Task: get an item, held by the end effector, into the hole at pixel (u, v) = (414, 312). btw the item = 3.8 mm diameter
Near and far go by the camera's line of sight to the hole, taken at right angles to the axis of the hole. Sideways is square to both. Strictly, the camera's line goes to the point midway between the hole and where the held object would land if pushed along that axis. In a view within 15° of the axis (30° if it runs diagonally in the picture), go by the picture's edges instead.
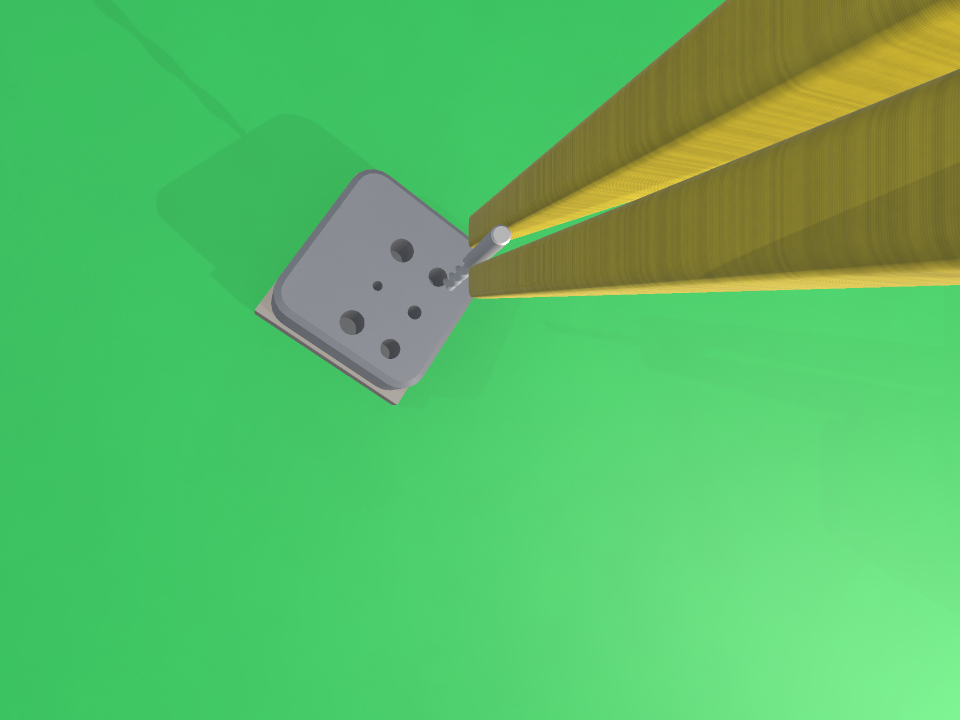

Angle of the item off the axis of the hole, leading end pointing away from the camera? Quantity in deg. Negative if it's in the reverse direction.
8

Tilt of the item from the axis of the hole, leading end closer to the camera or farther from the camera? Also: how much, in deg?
farther, 8°
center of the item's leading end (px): (448, 284)
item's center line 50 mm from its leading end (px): (490, 245)
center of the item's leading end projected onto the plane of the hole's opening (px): (426, 298)

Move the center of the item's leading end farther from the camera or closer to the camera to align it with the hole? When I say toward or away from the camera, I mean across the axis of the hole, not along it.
closer

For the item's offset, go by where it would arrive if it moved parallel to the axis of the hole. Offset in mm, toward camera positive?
-5.7 mm
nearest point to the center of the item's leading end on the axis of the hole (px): (434, 300)
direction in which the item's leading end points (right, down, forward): [-0.21, 0.04, 0.98]
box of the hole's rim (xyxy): [407, 305, 421, 319]
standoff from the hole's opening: 21.2 mm
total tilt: 9°
